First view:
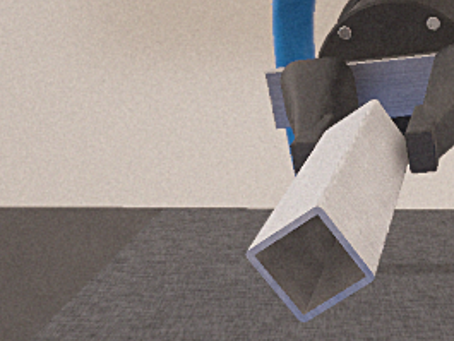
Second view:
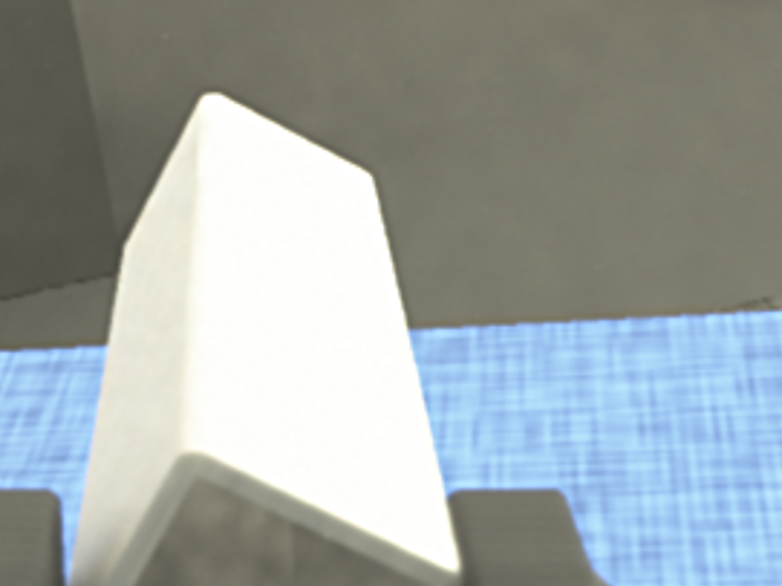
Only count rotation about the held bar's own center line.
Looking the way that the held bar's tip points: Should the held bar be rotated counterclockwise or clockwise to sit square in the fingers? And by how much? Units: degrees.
counterclockwise, 27.8°

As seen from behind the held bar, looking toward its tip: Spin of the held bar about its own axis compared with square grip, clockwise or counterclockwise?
clockwise

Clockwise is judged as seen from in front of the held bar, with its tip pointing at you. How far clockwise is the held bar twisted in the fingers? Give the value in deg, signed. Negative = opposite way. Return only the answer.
-27.8

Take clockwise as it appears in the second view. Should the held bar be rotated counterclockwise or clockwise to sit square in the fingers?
counterclockwise
